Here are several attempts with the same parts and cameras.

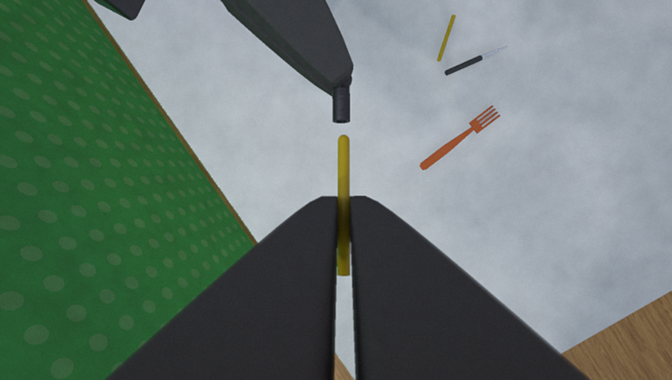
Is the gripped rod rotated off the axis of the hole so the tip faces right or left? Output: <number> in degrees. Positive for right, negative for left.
0
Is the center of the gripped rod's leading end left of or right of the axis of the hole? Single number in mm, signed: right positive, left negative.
1.1
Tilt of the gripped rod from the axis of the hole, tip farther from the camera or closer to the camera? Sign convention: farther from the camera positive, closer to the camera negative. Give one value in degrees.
9
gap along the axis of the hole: 12.0 mm

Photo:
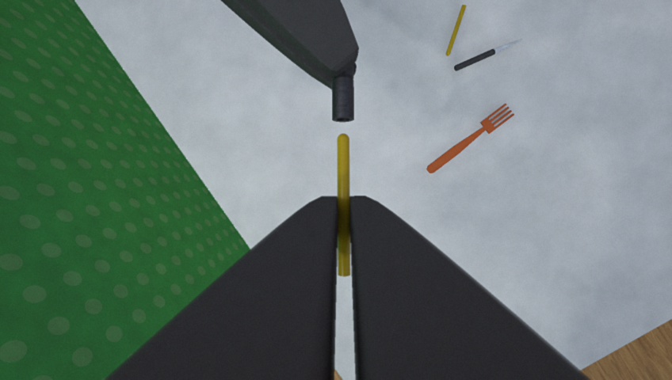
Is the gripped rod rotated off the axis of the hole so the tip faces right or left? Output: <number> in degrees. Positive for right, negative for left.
0
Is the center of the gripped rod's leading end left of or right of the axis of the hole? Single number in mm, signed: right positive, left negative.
0.0
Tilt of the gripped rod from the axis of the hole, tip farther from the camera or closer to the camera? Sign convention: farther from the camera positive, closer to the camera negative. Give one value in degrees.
0
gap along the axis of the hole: 6.0 mm

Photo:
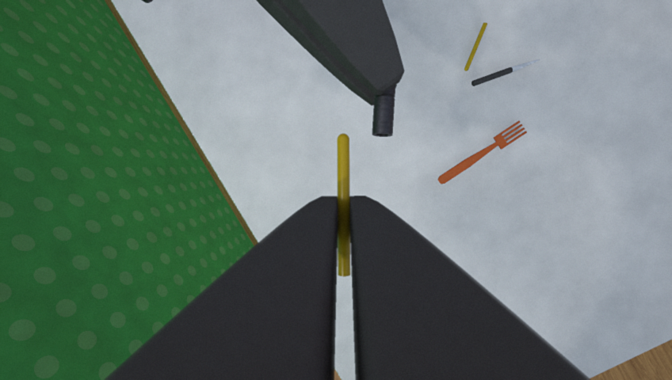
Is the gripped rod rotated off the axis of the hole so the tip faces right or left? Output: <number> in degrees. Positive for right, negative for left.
-4
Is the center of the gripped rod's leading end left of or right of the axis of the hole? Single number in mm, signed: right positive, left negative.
-17.4
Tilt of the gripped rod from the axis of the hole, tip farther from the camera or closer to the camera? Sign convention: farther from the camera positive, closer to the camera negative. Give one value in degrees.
0
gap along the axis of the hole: 2.2 mm

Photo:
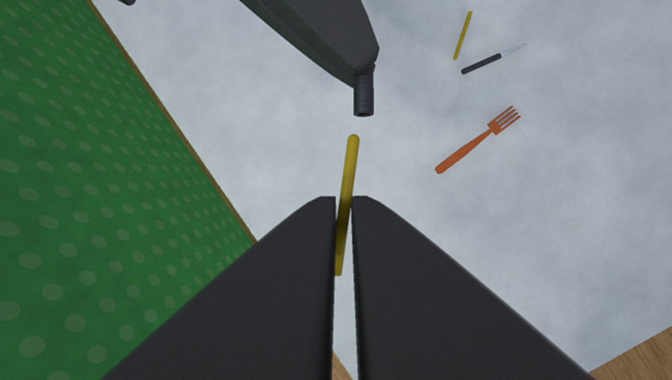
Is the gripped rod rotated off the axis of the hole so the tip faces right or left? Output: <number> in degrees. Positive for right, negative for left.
8
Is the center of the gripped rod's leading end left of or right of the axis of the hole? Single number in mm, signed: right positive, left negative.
-4.2
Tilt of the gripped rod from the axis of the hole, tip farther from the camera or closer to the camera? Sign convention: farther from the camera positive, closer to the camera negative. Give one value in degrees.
-1
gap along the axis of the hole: 11.5 mm
